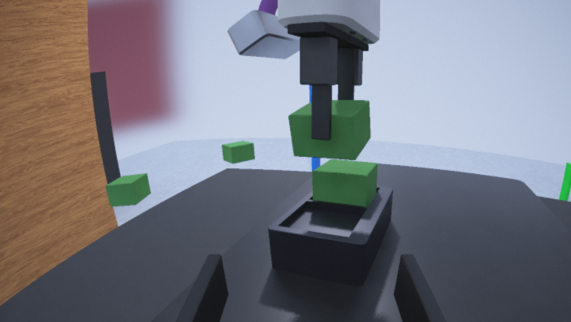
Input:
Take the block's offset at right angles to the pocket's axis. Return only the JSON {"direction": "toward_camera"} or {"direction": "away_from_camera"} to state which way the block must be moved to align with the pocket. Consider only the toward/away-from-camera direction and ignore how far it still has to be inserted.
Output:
{"direction": "toward_camera"}
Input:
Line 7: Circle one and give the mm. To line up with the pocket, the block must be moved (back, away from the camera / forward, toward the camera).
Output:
Forward, toward the camera, 21.6 mm
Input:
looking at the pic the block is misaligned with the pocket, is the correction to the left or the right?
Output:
to the left
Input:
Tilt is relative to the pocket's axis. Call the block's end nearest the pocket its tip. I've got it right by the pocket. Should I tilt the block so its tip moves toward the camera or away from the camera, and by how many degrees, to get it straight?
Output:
Tip toward the camera, 10°
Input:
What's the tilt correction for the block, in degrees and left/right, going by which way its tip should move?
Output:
4° left
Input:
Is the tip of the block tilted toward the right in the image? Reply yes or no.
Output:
yes
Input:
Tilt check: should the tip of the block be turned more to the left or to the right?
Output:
left
